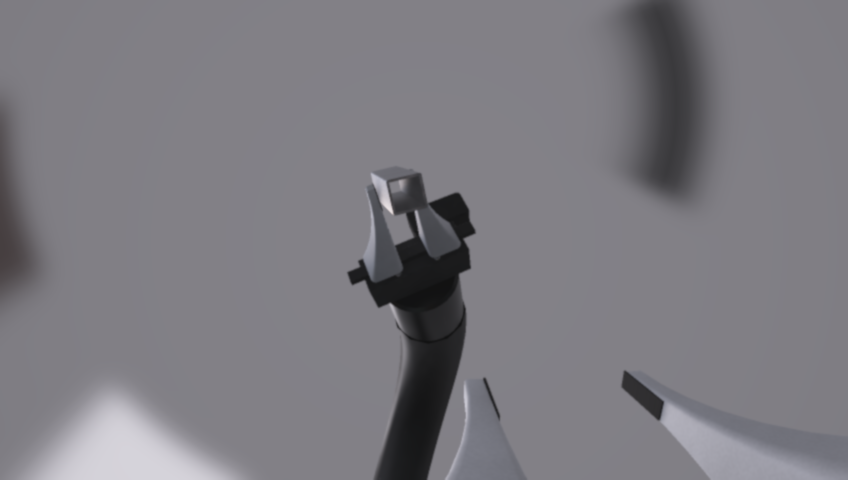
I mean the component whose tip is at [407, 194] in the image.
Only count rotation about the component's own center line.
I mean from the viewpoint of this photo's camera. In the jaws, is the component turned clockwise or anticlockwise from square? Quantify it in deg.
Clockwise, 8.5 deg
